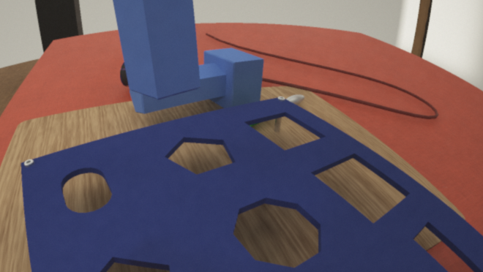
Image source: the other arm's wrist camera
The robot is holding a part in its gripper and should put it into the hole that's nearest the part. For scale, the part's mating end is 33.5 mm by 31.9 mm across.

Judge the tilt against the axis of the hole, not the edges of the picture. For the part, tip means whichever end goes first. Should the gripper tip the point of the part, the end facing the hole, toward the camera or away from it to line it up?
Toward the camera
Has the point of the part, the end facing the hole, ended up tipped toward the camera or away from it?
Away from it
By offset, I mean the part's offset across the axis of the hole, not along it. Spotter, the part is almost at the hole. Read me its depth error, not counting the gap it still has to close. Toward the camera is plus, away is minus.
+3.6 mm
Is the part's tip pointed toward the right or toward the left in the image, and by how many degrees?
Toward the right, 4°
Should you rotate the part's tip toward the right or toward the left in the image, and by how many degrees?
Toward the left, 4°
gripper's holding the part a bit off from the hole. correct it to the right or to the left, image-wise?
to the right
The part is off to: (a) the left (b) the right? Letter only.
a
